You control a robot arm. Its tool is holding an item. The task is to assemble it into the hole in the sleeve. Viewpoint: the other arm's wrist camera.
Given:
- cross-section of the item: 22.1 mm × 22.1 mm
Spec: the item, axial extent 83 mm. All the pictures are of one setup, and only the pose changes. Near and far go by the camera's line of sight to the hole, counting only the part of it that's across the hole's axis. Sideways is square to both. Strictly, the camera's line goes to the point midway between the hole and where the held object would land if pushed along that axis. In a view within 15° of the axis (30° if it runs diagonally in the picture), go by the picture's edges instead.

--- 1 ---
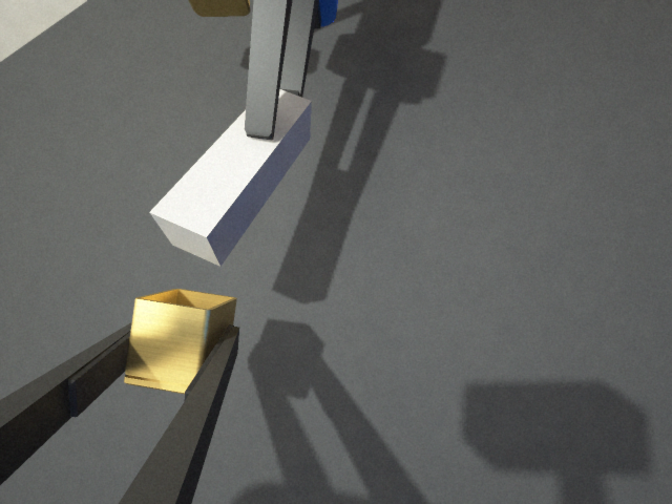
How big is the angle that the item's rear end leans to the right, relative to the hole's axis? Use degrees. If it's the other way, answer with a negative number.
27

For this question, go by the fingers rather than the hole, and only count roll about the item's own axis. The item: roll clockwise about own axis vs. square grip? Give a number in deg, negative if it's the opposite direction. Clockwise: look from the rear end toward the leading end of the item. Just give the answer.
5

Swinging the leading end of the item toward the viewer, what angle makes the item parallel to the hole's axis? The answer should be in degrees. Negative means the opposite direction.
-22

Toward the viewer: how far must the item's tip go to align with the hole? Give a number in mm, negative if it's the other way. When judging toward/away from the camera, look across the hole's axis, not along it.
4
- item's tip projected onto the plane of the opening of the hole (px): (180, 294)

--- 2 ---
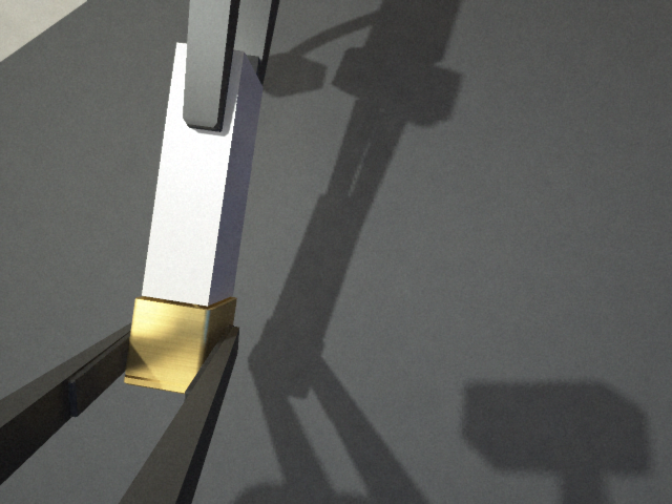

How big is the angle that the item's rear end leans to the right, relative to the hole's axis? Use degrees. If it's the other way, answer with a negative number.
0

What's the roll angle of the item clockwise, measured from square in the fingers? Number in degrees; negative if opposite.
0

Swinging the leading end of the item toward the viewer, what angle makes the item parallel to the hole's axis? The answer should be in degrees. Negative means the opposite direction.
0

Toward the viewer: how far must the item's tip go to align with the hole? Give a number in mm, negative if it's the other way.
0
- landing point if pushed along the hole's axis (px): (191, 298)

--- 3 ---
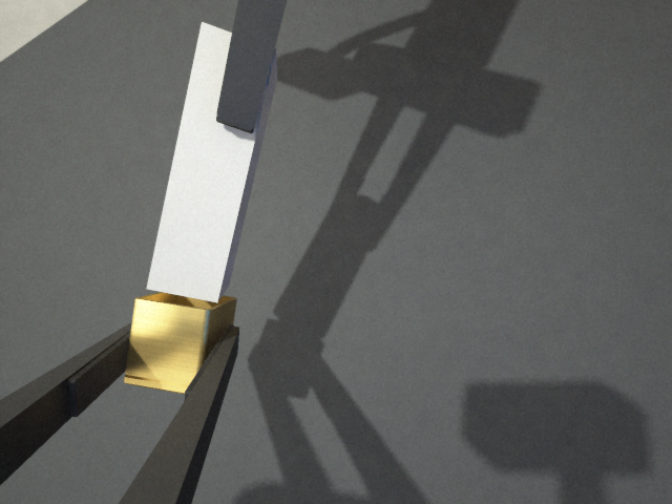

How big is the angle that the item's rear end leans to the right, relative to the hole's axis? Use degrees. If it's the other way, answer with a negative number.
4

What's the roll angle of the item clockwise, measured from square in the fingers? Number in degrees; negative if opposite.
10

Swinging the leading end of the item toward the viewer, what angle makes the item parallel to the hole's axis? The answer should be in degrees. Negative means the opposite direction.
7

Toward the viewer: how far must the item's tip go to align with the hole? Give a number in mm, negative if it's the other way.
0
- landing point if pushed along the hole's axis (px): (190, 297)

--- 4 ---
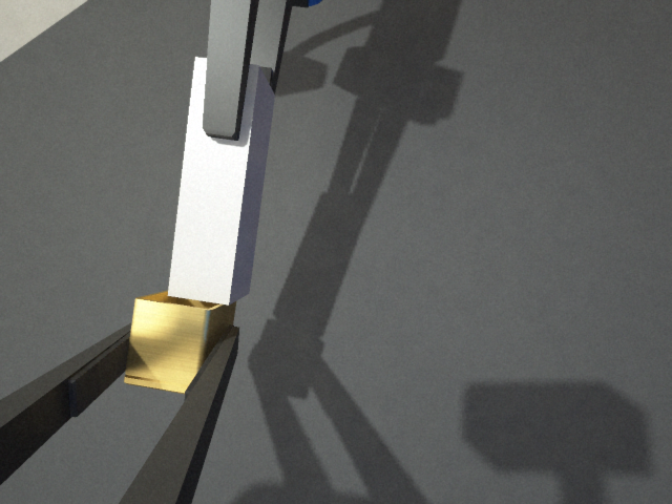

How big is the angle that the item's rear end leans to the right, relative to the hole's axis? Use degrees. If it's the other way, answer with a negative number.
-1

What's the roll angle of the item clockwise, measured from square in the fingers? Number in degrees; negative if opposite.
0

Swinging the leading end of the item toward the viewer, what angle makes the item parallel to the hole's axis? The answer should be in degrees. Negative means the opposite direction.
2

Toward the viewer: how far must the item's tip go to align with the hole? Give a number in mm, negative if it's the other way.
6
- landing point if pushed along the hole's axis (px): (211, 296)

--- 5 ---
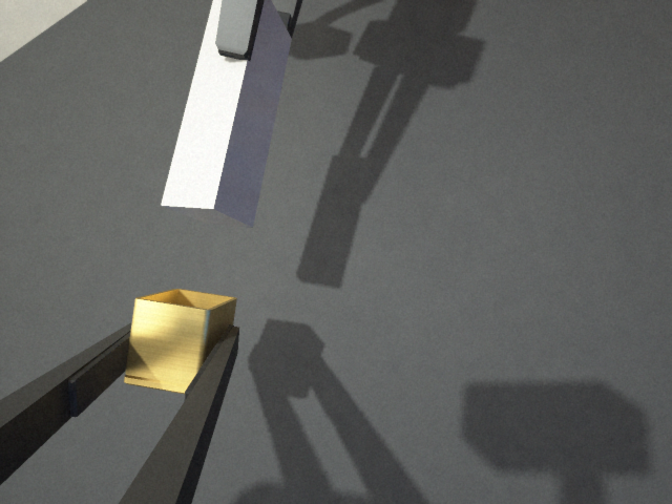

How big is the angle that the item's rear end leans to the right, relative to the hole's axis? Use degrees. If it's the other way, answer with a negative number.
4

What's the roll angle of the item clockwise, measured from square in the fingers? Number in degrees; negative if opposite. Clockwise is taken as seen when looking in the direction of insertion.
18

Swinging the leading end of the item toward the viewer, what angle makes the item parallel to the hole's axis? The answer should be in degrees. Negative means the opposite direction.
-9
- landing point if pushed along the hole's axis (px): (197, 298)

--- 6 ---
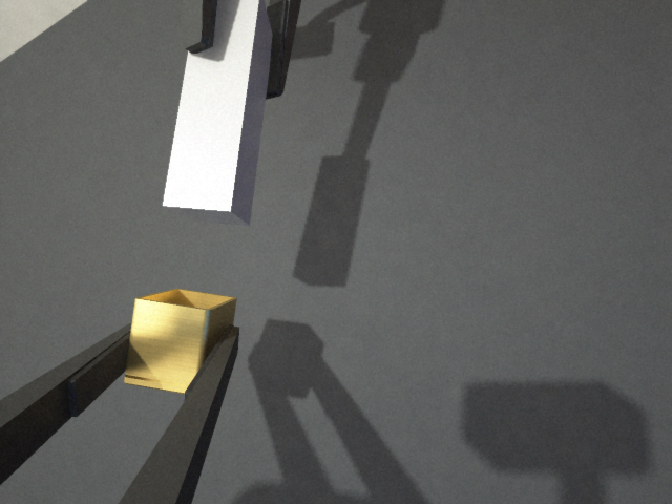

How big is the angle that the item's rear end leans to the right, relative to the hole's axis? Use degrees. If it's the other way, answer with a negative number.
0

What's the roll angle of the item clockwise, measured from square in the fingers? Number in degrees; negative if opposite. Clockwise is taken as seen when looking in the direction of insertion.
-32

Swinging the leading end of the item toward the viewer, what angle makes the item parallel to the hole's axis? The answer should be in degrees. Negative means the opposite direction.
-9

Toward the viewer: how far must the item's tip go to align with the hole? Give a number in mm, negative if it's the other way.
-1
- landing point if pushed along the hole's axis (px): (198, 299)
